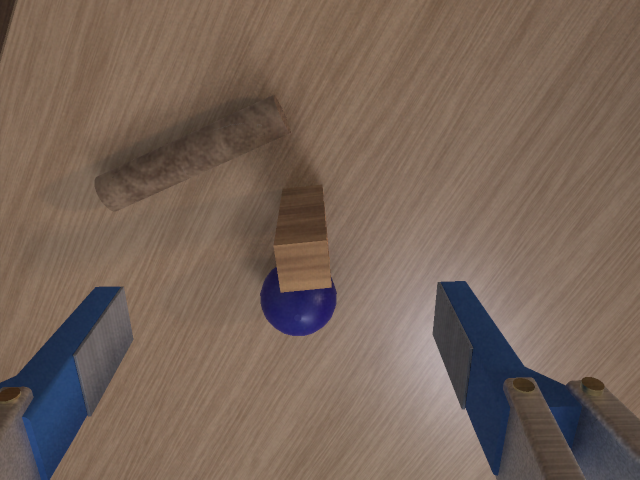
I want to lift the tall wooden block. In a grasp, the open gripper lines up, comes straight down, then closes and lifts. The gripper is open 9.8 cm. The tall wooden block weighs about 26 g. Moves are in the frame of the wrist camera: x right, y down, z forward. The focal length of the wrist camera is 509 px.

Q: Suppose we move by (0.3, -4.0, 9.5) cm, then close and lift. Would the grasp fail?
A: No

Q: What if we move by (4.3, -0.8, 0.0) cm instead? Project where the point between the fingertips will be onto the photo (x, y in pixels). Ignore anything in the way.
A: (416, 286)

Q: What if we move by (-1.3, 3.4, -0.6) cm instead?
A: (238, 424)

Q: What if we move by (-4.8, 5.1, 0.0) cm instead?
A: (132, 470)

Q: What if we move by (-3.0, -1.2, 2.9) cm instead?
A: (209, 268)
